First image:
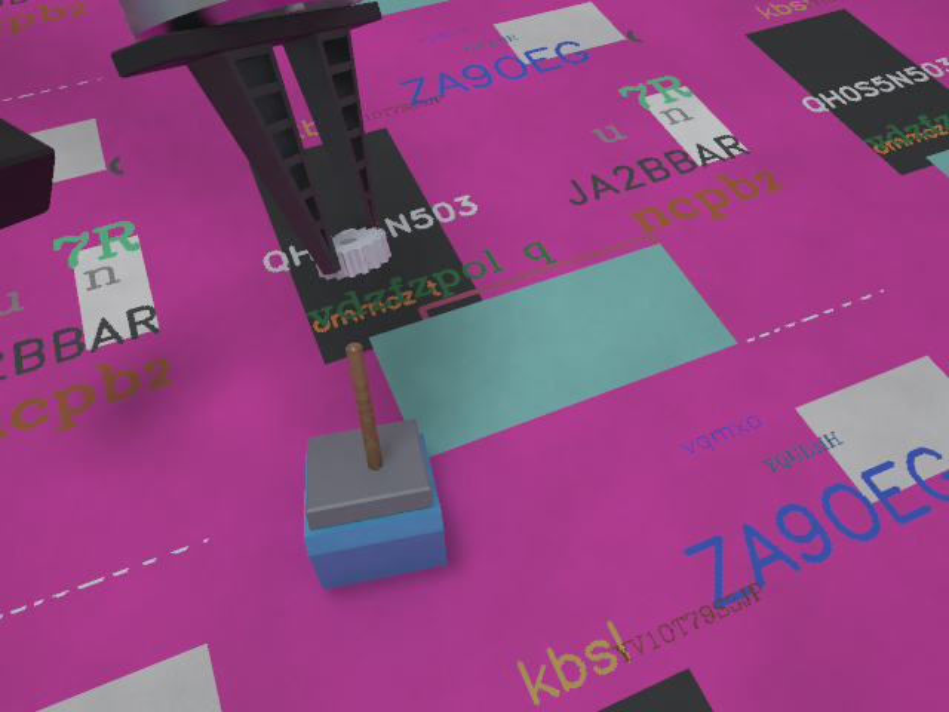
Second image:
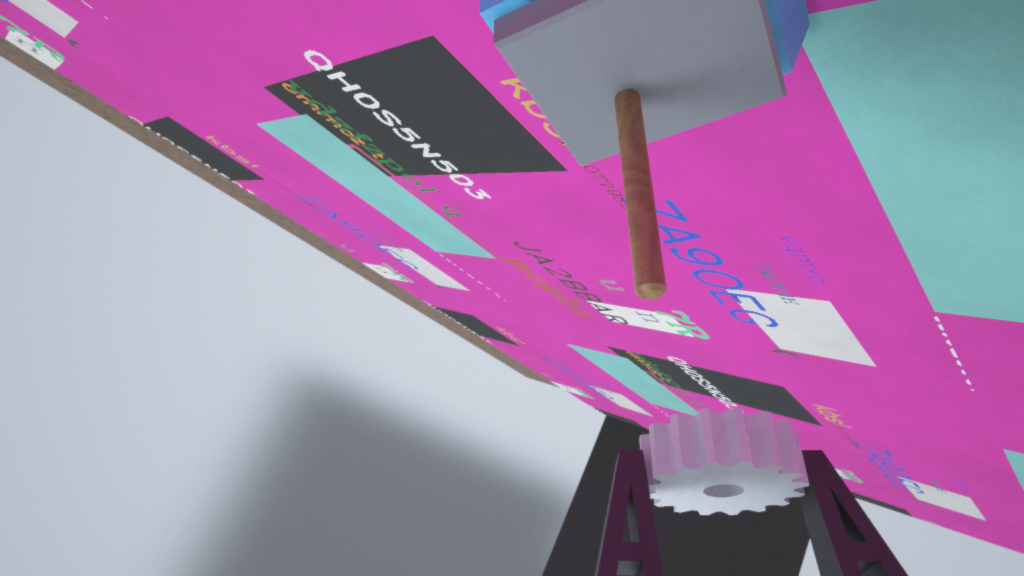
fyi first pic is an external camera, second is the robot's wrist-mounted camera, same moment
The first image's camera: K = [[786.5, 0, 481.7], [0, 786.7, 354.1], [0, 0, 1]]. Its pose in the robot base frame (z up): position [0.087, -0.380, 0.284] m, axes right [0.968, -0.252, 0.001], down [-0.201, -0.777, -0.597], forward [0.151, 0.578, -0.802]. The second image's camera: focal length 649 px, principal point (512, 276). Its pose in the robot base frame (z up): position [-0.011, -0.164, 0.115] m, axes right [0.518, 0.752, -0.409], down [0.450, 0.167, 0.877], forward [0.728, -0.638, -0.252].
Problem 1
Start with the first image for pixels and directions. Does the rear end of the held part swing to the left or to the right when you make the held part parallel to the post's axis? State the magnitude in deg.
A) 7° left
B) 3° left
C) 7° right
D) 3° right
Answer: C
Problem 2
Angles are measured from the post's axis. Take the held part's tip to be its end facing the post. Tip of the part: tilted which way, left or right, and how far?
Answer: 7° to the right
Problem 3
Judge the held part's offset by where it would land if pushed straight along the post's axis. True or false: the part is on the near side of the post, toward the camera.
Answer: False
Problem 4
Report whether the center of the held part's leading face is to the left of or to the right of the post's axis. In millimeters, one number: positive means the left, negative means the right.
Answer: -5.2
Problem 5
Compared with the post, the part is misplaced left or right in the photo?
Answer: Right
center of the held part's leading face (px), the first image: (355, 264)
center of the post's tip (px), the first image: (353, 345)
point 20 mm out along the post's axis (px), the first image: (342, 288)
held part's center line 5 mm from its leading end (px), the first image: (350, 250)
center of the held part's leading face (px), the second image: (716, 440)
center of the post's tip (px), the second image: (651, 294)
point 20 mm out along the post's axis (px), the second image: (665, 405)
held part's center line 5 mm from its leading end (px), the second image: (720, 471)
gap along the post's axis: 25.2 mm
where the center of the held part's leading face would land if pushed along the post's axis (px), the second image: (693, 299)
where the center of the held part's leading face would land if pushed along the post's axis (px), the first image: (367, 335)
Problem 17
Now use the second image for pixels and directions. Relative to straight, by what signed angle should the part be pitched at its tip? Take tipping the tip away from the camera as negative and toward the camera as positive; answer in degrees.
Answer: +7°
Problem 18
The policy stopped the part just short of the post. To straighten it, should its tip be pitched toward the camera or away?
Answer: Its tip should be pitched toward the camera.
